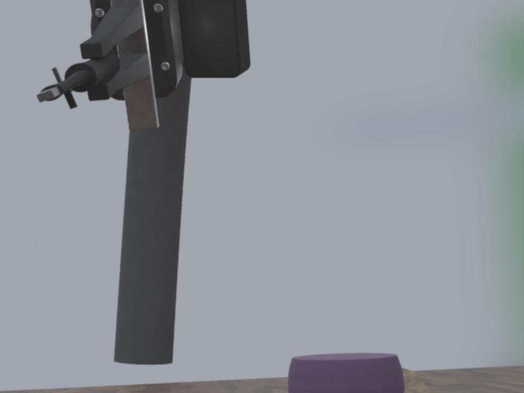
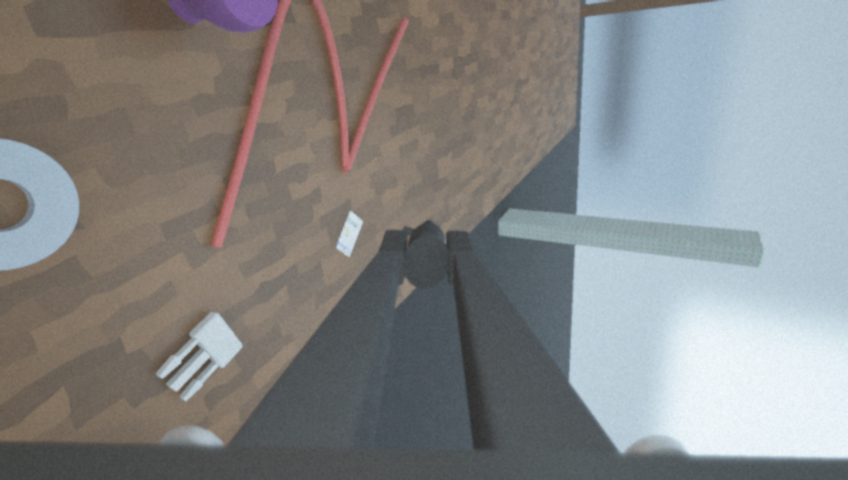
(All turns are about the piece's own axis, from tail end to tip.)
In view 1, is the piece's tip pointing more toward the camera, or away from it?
toward

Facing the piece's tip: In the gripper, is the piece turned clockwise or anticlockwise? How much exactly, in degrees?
anticlockwise, 16°

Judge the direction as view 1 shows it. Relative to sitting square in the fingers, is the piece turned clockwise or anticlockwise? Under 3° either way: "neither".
anticlockwise

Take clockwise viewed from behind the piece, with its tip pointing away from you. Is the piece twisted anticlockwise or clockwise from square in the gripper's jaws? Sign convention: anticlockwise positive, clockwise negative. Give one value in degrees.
-16
